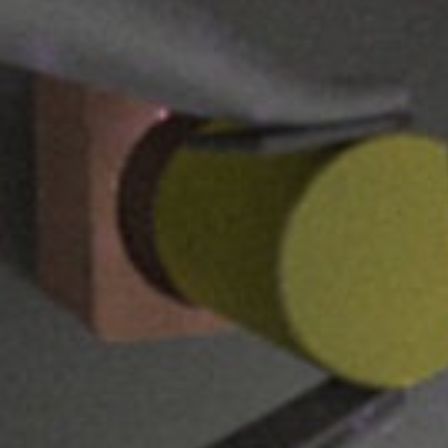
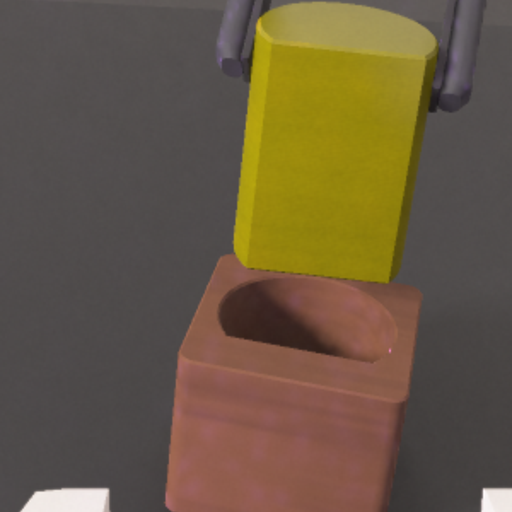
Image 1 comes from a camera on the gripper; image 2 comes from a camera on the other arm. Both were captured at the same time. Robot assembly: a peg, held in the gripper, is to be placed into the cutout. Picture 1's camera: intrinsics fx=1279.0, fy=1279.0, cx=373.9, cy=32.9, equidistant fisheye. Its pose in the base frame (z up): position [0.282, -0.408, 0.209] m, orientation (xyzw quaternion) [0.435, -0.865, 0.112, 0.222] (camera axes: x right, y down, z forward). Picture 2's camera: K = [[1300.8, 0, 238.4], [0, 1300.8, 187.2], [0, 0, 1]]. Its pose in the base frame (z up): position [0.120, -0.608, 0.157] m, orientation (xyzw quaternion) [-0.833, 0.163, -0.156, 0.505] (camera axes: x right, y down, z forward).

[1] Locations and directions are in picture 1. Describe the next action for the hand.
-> Roll the peg 8 degrees clockwise, as seen from its back end. Then push it straight in.
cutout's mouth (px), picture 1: (215, 204)
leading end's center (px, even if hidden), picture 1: (251, 215)
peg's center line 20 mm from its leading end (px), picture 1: (318, 236)
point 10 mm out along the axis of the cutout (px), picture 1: (243, 212)
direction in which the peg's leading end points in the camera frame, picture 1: [-0.48, 0.00, 0.88]
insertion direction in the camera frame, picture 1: [-0.48, 0.00, 0.88]
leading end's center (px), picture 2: (316, 254)
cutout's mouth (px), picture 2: (307, 320)
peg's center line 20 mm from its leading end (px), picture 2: (332, 144)
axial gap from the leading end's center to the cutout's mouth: 13.0 mm
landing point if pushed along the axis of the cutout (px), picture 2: (307, 320)
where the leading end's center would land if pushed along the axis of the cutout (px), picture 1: (215, 203)
